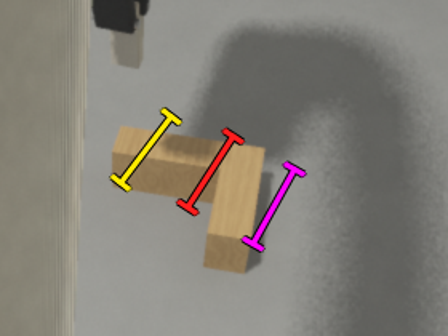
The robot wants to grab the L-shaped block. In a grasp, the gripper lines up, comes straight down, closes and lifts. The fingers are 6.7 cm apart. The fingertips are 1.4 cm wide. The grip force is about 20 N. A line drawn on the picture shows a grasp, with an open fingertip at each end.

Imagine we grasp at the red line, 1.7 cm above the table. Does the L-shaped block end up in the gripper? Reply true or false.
true
